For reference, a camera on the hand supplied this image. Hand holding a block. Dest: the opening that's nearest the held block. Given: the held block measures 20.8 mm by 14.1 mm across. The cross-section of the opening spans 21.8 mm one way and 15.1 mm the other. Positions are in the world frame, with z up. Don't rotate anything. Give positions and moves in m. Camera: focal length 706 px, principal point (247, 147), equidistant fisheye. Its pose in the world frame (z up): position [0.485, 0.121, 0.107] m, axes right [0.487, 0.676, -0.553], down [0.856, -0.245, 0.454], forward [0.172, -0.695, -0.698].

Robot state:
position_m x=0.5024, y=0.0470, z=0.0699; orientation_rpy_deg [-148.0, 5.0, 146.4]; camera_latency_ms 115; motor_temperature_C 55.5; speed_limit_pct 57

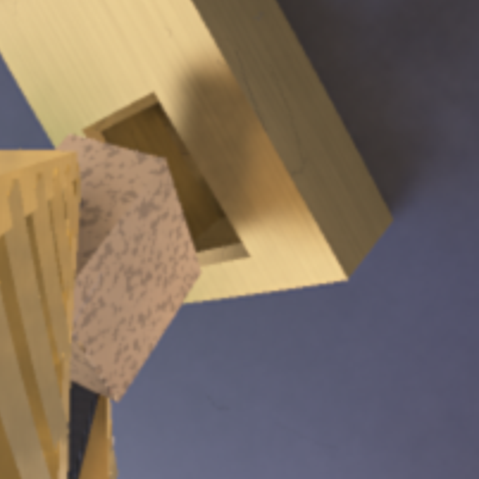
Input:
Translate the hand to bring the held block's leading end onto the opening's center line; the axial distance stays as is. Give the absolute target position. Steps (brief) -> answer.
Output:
Now at x=0.5024, y=0.0470, z=0.0699
Move by x=0.0013, y=-0.0045, z=0.0000
x: 0.5024 + 0.0013 = 0.5037
y: 0.0470 - 0.0045 = 0.0425
z: 0.0699 + 0.0000 = 0.0699
=> x=0.5037, y=0.0425, z=0.0699
